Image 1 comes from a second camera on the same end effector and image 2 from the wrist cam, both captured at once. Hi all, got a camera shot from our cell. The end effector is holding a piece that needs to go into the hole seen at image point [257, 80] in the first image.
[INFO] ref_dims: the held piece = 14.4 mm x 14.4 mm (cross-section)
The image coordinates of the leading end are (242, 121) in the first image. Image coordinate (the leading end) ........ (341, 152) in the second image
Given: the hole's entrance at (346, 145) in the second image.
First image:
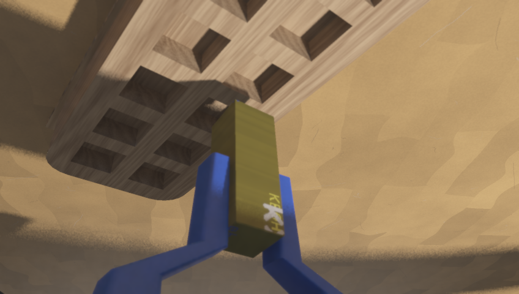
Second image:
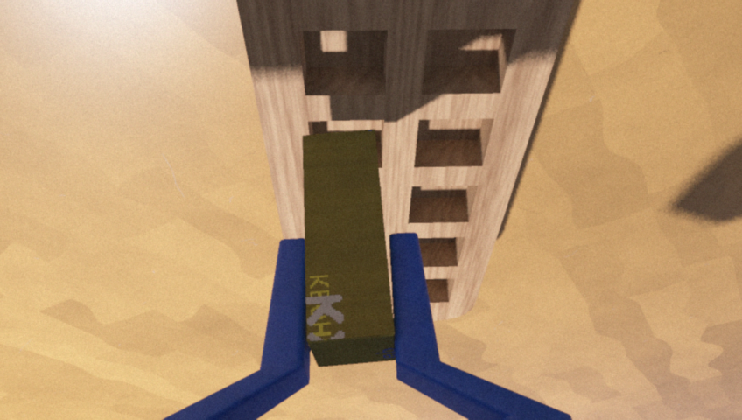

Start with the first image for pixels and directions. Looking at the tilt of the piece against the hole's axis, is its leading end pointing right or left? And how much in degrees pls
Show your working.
Leading end at (242, 121)
30 mm back along its center line: (244, 200)
If it were straight, that would be at (243, 205)
The difference has a component of 1.5 px right
At about 3.61 px/mm, that's 1.5 / 3.61 = 0.4 mm
Its tail end leans asin(0.4 / 30) = 1° that way, so its leading end points left
Answer: Left, 1 deg

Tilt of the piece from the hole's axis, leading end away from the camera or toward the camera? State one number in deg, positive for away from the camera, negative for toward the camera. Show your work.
Leading end at (242, 121)
30 mm back along its center line: (244, 200)
If it were straight, that would be at (243, 205)
The difference has a component of 4.7 px toward the camera
At about 1.68 px/mm, that's 4.7 / 1.68 = 2.8 mm
Its tail end leans asin(2.8 / 30) = 5° that way, so its leading end points away from the camera
Answer: 5

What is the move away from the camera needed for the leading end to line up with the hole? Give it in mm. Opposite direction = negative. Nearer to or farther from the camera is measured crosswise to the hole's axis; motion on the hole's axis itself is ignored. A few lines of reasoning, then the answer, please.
The first image: leading end at (242, 121), hole at (257, 80)
The second image: leading end at (341, 152), hole at (346, 145)
Let g be the gap along the axis, d the offset away from the first image's camera, and s the offset to the right in the first image
s ≈ -5.1 mm
In the first image it looks 12.9 mm out along the axis: 0.72 g + 0.69 d + 0.02 s = 12.9
In the second image it looks 1.4 mm out along the axis: 0.76 g - 0.51 d + 0.41 s = 1.4
Solving: g = 10.1 mm, d = 8.3 mm
Answer: -8.3
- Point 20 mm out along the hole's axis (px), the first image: (259, 129)
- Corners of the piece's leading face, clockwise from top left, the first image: (235, 98), (273, 116), (249, 141), (211, 126)
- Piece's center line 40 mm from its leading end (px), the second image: (353, 338)
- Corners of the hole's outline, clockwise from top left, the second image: (307, 121), (384, 120), (382, 167), (312, 169)
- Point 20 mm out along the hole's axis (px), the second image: (347, 217)
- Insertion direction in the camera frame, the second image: [-0.03, -0.82, 0.57]
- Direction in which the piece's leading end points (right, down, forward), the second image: [-0.07, -0.86, 0.50]
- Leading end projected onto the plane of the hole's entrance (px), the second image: (341, 116)
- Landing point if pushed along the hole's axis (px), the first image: (242, 97)

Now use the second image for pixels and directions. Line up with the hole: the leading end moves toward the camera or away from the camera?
Away

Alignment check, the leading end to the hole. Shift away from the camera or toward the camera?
Away
